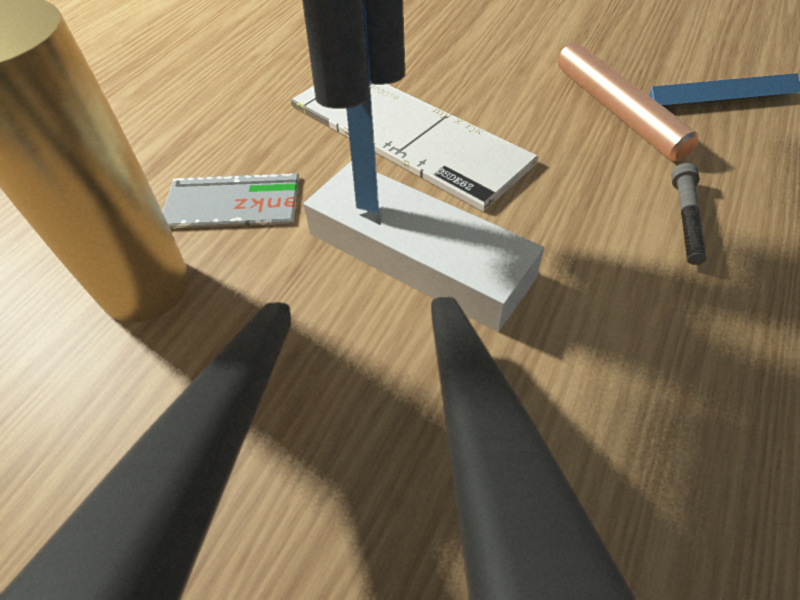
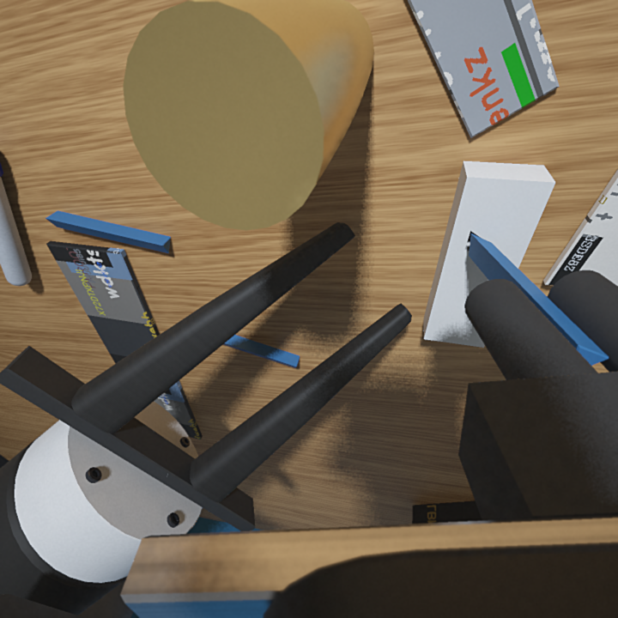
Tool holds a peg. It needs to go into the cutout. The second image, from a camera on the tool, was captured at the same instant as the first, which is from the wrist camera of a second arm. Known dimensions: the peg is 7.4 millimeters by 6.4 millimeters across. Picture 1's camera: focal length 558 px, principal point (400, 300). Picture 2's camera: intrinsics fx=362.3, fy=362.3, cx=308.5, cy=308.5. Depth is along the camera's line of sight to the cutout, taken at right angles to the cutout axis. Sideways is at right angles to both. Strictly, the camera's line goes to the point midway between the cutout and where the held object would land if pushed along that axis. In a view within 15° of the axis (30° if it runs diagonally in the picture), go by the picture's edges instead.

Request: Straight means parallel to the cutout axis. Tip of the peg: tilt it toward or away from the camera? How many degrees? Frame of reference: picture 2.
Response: Toward, 3°
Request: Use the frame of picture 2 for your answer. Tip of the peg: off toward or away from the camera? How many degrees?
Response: Away, 3°
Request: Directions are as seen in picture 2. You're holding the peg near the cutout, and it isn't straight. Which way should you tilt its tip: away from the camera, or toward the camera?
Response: toward
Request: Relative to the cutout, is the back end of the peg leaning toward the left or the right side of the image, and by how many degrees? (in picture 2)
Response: Toward the right side, 14 degrees
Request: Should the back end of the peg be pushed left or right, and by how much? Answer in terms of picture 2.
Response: Left, 14°
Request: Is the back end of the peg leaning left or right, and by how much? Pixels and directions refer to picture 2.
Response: Right, 14°
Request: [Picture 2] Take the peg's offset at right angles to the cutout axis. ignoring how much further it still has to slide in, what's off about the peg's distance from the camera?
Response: it's too close
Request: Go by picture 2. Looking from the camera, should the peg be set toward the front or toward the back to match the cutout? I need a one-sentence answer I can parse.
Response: It should be set toward the back.
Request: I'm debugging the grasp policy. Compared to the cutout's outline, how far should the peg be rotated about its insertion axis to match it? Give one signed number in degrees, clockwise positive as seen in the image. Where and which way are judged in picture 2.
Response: 7°
